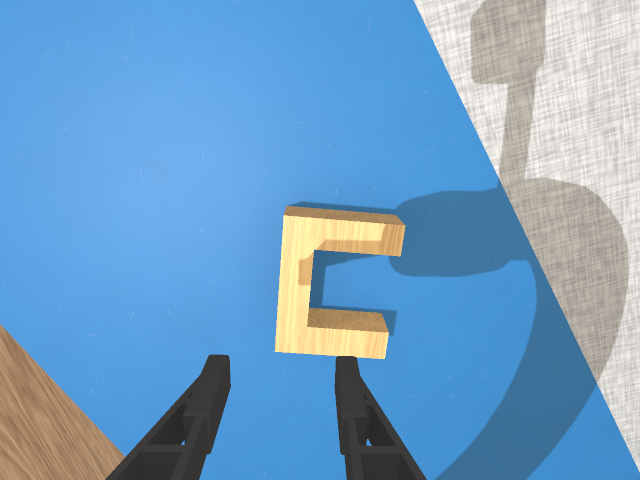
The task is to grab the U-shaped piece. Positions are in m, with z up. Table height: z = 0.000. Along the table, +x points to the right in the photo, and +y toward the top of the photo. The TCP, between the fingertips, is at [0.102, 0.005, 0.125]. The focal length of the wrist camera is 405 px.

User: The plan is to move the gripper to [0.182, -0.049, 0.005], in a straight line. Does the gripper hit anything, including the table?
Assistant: Yes
